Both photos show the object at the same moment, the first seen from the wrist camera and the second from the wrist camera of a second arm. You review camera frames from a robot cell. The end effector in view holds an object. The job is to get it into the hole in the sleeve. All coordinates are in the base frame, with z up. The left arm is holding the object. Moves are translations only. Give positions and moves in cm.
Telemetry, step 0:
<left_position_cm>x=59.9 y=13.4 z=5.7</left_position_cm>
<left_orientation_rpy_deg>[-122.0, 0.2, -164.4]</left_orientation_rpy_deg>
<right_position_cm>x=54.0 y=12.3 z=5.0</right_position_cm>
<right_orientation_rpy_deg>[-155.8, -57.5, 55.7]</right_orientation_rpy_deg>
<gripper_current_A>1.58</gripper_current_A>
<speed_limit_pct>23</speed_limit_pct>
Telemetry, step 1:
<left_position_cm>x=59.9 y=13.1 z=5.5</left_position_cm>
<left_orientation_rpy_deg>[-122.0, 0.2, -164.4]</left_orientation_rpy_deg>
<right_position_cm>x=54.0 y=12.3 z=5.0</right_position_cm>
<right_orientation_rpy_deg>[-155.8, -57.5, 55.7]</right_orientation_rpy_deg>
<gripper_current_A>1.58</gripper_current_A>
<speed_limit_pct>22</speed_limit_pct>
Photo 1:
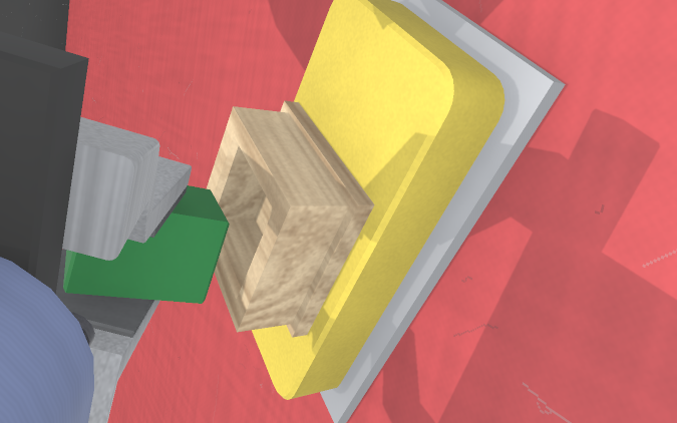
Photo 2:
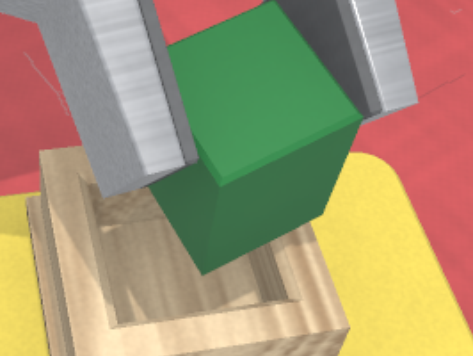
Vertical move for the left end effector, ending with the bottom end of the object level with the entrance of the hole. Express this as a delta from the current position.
x=0.0 y=0.0 z=-0.5
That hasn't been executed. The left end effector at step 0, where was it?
x=59.9 y=13.4 z=5.7
